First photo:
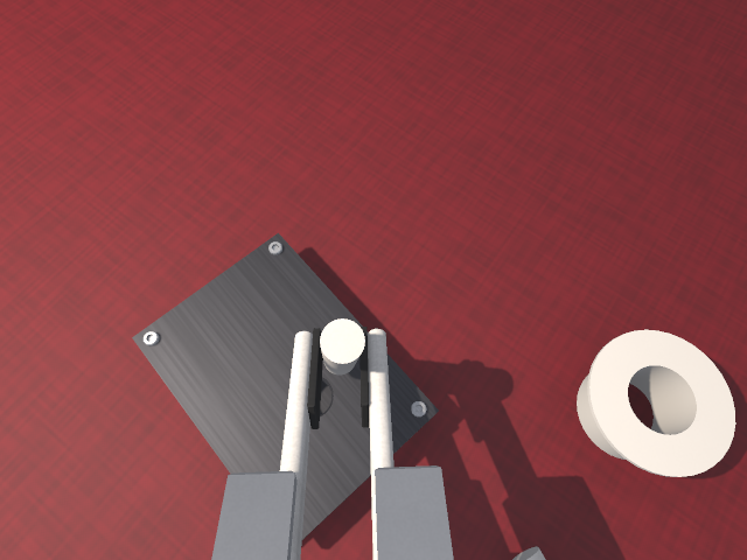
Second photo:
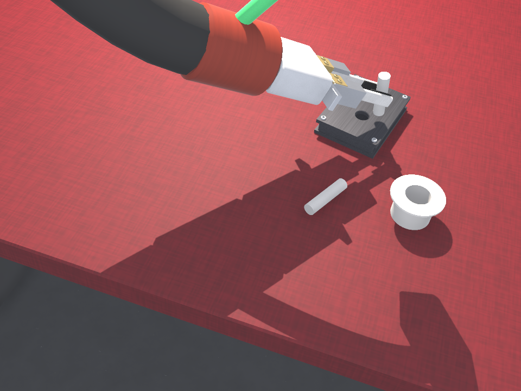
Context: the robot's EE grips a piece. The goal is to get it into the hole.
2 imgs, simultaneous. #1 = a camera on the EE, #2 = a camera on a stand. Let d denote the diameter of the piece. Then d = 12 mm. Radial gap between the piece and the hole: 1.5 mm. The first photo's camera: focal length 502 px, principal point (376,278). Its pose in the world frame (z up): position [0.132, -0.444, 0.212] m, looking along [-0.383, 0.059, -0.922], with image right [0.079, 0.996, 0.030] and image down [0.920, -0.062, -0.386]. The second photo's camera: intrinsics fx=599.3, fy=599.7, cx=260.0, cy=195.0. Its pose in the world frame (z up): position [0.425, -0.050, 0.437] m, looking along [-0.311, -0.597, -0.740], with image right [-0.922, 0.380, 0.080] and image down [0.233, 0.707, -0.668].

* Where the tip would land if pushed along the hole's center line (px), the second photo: (376,120)
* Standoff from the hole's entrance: 11.4 mm
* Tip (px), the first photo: (339,358)
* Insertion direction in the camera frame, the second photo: [-0.08, 0.67, 0.74]
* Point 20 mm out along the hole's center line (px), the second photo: (366,101)
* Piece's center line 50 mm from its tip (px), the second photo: (384,77)

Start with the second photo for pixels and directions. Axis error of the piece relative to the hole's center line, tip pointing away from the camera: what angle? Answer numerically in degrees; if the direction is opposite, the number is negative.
8

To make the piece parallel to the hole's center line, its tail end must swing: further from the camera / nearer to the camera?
Further
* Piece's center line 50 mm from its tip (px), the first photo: (342,341)
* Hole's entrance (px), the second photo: (362,115)
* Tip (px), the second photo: (378,112)
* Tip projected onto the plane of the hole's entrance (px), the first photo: (340,365)

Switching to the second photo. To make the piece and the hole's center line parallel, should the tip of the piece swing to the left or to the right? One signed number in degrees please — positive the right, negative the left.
-5

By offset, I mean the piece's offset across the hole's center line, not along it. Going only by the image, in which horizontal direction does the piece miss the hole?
Rightward

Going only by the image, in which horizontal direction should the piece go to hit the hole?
Leftward
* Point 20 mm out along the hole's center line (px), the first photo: (306,386)
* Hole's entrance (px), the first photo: (311,396)

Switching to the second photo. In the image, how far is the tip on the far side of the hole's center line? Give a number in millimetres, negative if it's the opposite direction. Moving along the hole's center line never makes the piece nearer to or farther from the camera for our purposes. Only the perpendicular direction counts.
-2.0
